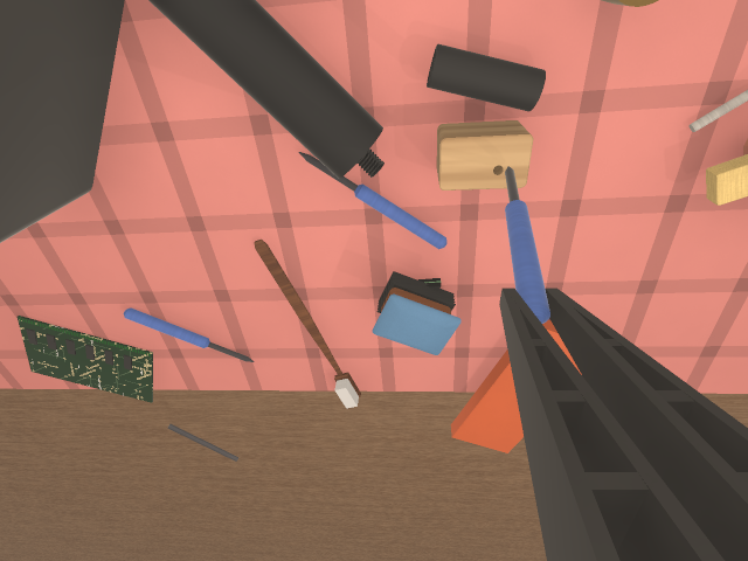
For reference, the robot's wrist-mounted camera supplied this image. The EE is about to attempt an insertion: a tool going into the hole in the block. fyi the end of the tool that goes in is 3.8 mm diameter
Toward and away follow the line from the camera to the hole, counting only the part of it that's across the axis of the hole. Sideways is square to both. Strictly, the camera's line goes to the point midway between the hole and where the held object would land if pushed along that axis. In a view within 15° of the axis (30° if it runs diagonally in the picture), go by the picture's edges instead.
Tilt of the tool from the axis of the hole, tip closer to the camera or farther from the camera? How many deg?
closer, 2°

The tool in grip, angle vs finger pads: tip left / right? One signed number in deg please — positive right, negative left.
10
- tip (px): (508, 166)
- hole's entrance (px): (498, 170)
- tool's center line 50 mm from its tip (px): (519, 230)
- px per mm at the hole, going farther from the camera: 2.1
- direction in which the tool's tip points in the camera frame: [0.17, -0.65, 0.74]
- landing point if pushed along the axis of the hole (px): (507, 165)
